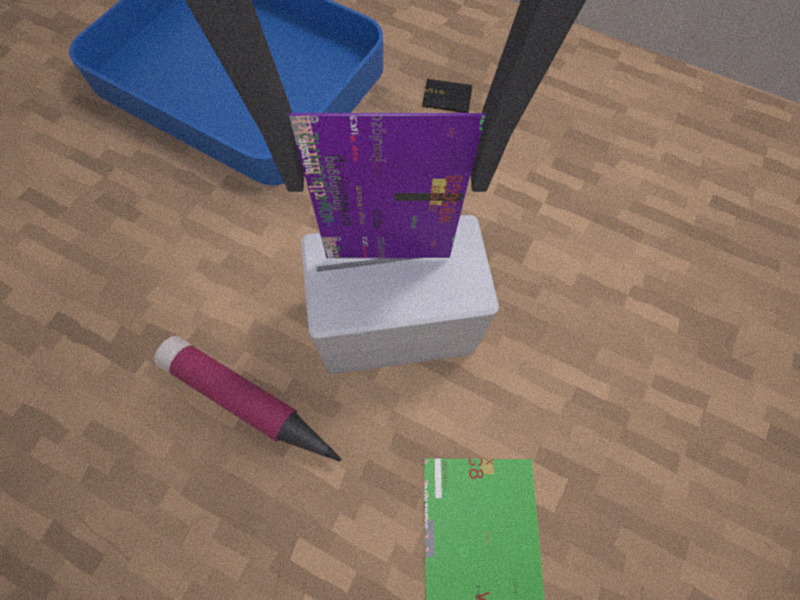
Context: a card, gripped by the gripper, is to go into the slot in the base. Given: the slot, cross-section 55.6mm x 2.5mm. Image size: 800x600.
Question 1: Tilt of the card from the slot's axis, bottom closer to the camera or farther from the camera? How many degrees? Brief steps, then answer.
Bottom at (388, 257)
50 mm back along its center line: (387, 190)
If it were straight, that would be at (387, 190)
The difference has a component of 0.0 px closer to the camera
At about 2.45 px/mm, that's 0.0 / 2.45 = 0.0 mm
Its top leans asin(0.0 / 50) = 0° that way
Answer: 0°
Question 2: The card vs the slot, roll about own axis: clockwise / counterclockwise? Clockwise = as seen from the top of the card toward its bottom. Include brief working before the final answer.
Across its bottom, its midline runs from (329, 257) to (446, 257)
Matched to the slot, that would run from (329, 265) to (445, 250)
So it's rolled about 8° clockwise
Answer: Clockwise
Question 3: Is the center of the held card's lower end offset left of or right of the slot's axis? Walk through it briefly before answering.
Bottom at (388, 257), slot at (379, 260)
Gap along the axis ≈ 1.9 mm
Pushed straight in, it lands at (388, 259)
Its miss has a component of 8.4 px right
Scale that way ≈ 2.27 px/mm
Offset = 8.4 / 2.27 = 3.7 mm
Answer: Right
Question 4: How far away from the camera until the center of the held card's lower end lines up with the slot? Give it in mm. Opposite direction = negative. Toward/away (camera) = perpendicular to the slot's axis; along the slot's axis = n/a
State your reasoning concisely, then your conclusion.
Bottom at (388, 257), slot at (379, 260)
Gap along the axis ≈ 1.9 mm
Pushed straight in, it lands at (388, 259)
Its miss has a component of 0.6 px farther from the camera
Scale that way ≈ 2.03 px/mm
Offset = 0.6 / 2.03 = 0.3 mm
Answer: -0.3
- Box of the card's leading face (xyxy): [329, 256, 446, 258]
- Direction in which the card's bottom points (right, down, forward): [-0.02, 0.38, 0.92]
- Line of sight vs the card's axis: 27°
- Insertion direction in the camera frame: [-0.02, 0.38, 0.92]
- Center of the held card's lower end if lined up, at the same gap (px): (379, 258)
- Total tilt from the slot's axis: 0°
